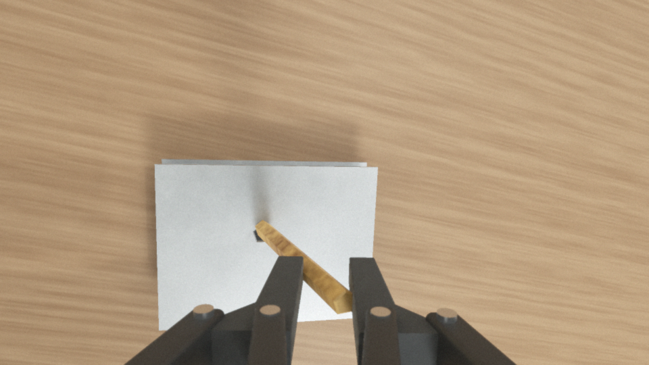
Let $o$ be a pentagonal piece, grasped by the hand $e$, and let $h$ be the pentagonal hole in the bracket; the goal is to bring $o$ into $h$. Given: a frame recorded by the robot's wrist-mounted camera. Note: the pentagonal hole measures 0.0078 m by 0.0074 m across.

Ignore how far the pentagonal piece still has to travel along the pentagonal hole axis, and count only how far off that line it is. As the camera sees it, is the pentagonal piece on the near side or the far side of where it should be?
the near side
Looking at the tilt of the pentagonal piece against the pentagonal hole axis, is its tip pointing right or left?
Left
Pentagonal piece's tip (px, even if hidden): (262, 227)
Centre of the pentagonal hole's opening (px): (262, 234)
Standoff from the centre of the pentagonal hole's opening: 1 mm
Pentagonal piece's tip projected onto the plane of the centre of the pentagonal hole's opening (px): (262, 227)
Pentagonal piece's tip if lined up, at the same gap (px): (262, 234)
